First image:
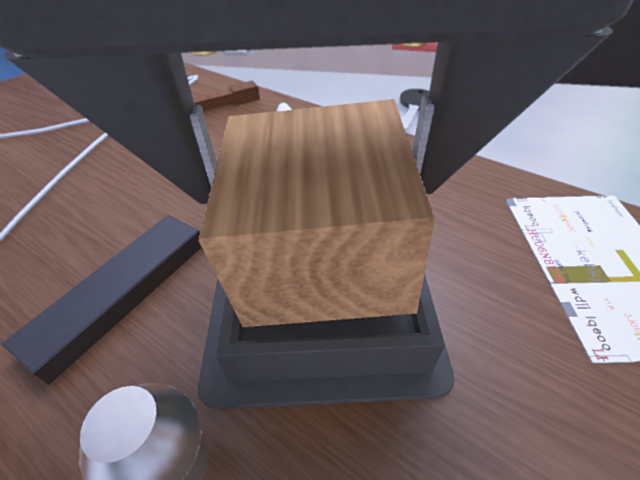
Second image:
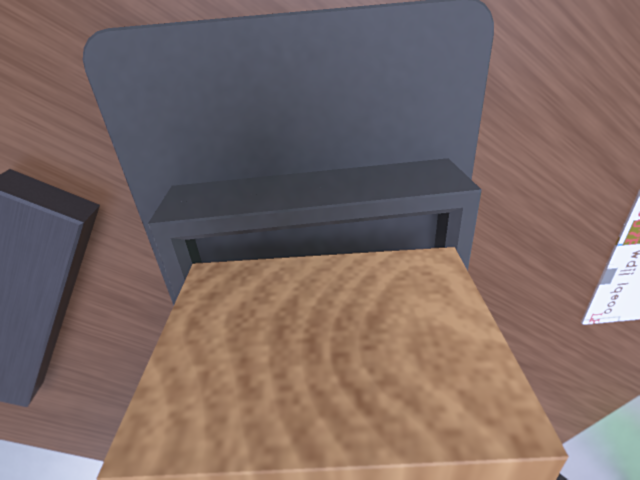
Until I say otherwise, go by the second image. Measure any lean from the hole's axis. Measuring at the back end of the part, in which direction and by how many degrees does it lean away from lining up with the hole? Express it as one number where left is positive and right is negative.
+4°
